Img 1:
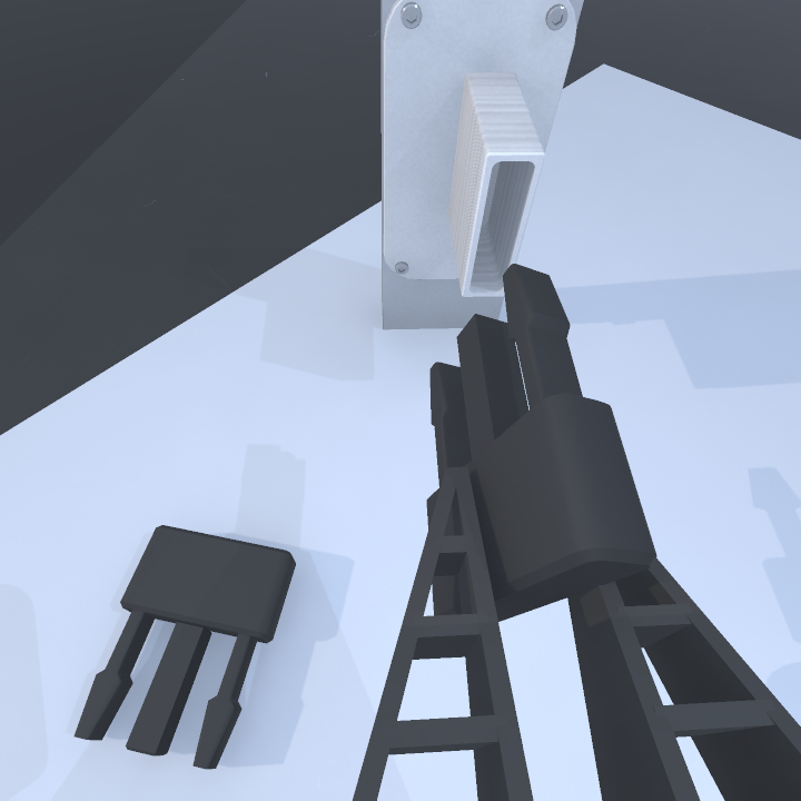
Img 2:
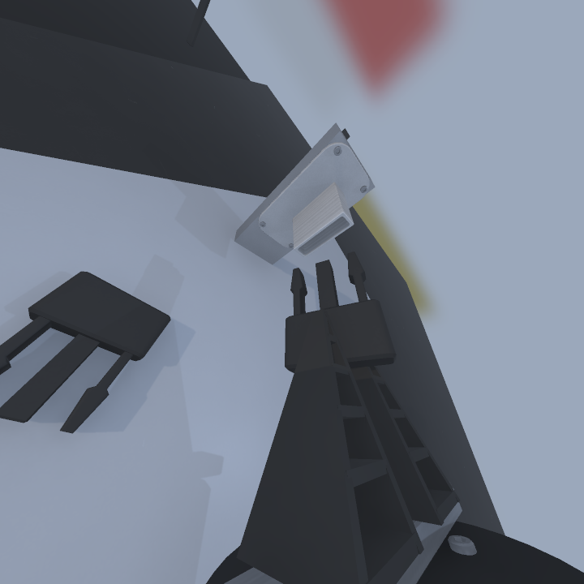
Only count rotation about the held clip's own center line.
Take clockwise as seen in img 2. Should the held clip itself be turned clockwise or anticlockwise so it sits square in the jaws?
Anticlockwise
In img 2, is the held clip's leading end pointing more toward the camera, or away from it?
Away
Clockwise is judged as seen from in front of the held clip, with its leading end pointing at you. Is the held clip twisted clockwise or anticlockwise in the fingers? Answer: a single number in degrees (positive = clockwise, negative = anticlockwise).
-22
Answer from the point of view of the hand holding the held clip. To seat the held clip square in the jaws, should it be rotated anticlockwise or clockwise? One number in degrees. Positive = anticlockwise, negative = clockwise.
22
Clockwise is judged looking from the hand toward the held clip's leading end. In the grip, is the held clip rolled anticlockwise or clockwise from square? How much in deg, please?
Clockwise, 22 deg
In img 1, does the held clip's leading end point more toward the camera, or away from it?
Away
